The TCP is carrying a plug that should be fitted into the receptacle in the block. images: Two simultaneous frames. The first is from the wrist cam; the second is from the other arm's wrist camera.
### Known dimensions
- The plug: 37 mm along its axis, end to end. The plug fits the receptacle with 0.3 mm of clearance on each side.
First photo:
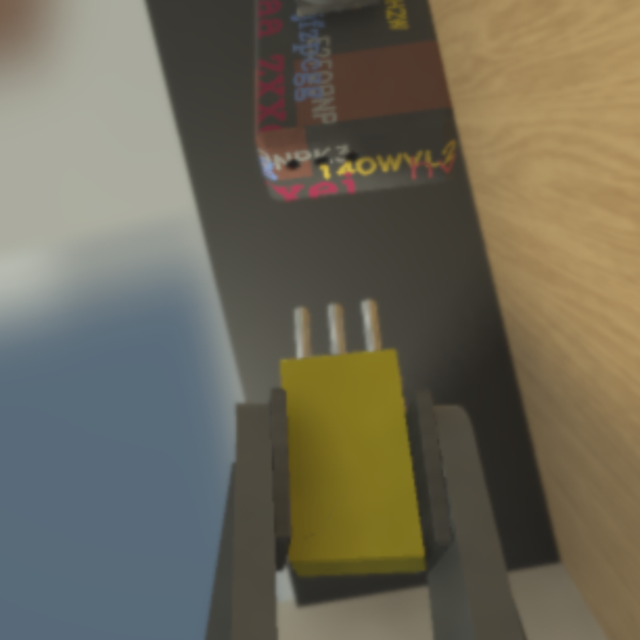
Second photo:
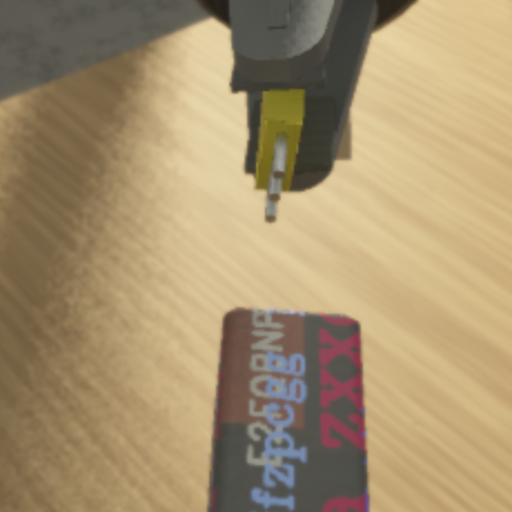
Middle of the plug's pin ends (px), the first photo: x=334, y=307
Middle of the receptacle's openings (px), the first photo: x=322, y=161
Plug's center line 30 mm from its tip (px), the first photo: x=353, y=509
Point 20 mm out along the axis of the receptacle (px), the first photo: x=329, y=254
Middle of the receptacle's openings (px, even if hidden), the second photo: x=270, y=346
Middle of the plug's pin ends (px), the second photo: x=274, y=197
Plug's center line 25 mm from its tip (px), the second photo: x=281, y=98
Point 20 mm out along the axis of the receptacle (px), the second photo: x=272, y=242
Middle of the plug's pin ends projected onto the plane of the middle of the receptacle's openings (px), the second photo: x=271, y=347
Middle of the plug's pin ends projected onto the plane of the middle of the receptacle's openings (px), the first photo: x=323, y=162
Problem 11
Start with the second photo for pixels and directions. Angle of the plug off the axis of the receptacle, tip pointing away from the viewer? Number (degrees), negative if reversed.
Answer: -1
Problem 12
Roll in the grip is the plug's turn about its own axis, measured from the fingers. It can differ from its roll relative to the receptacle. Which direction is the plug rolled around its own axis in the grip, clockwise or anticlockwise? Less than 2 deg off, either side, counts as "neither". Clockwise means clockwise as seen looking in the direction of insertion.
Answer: Anticlockwise
